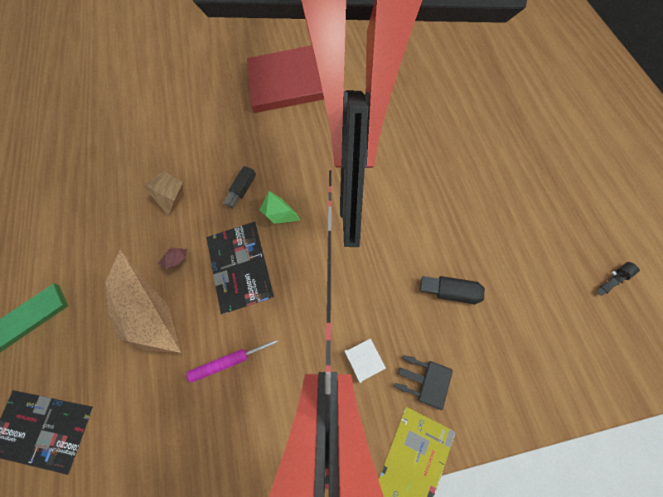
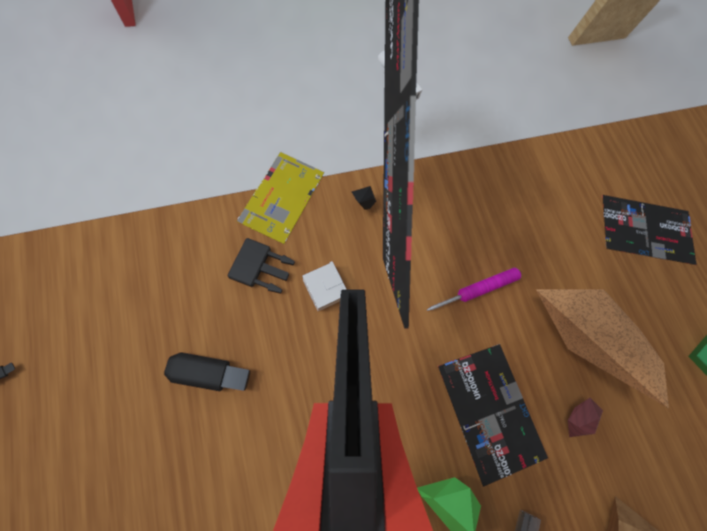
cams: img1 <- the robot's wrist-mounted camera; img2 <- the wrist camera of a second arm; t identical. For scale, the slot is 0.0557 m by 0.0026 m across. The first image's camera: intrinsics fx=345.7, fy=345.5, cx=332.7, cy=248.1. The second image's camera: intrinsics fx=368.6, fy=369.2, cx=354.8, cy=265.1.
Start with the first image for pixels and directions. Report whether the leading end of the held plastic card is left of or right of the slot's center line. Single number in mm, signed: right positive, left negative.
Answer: -11.3

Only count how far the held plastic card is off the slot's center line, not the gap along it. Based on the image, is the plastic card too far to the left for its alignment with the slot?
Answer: Yes

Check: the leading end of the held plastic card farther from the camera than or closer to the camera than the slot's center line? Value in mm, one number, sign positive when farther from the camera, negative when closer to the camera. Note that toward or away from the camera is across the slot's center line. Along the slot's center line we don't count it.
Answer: 17.0

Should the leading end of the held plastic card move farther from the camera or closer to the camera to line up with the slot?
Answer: closer

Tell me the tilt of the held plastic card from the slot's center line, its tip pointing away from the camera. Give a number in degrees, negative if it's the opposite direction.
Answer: -8

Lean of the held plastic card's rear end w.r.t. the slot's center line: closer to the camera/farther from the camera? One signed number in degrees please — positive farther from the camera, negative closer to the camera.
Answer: 8
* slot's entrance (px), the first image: (354, 184)
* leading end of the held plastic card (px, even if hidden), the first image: (329, 229)
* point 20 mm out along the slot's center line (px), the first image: (357, 202)
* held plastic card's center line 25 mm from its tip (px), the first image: (329, 267)
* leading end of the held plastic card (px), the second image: (392, 284)
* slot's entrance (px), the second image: (352, 349)
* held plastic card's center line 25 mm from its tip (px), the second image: (393, 186)
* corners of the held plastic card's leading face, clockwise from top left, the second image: (382, 260), (385, 260), (407, 326), (403, 326)
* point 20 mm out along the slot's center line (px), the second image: (352, 266)
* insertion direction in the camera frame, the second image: [0.00, 0.92, 0.39]
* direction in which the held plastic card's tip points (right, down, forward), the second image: [0.01, 0.96, 0.26]
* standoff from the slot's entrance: 7.4 mm
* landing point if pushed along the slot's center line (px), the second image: (390, 309)
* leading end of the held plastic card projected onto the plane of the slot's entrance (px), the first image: (329, 222)

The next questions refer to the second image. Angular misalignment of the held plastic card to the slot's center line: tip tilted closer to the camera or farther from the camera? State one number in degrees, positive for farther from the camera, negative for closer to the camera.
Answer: -8

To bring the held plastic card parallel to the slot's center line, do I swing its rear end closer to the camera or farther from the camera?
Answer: closer

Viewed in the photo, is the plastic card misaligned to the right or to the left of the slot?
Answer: Right

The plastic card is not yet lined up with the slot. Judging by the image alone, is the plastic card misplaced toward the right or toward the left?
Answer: Toward the right

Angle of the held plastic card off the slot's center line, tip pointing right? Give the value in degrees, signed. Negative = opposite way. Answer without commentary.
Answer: 1
